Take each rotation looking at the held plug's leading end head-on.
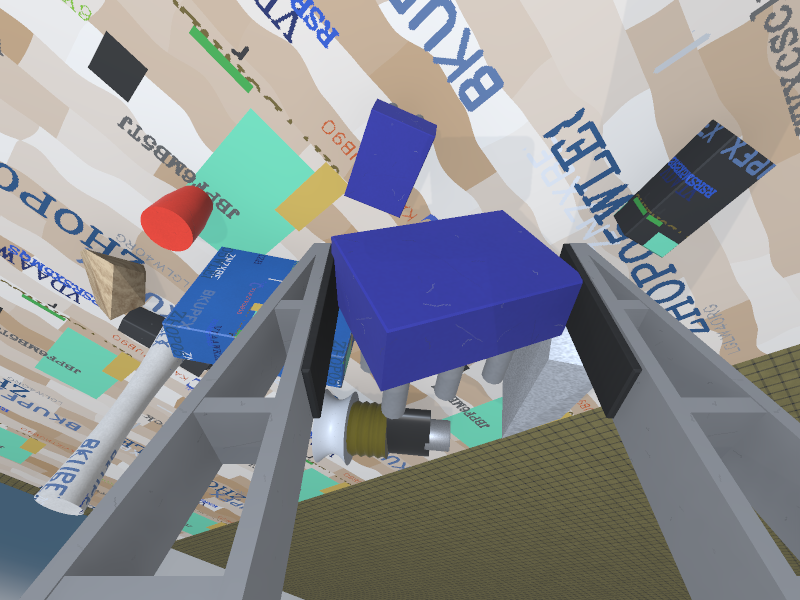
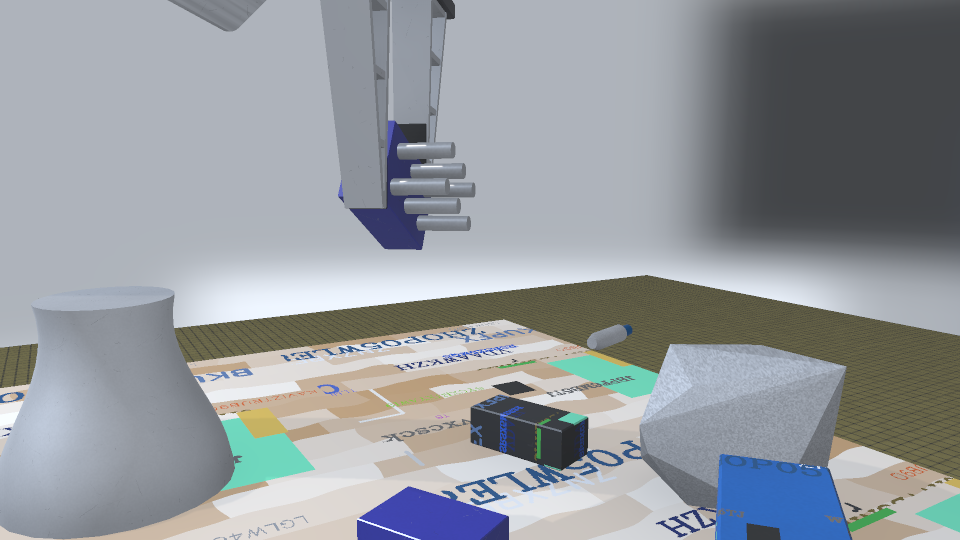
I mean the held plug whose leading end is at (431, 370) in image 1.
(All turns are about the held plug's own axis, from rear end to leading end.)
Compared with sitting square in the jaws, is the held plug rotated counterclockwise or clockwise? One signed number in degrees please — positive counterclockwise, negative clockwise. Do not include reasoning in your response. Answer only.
-25
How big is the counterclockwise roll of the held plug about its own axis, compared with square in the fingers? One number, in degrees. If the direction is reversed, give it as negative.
-25
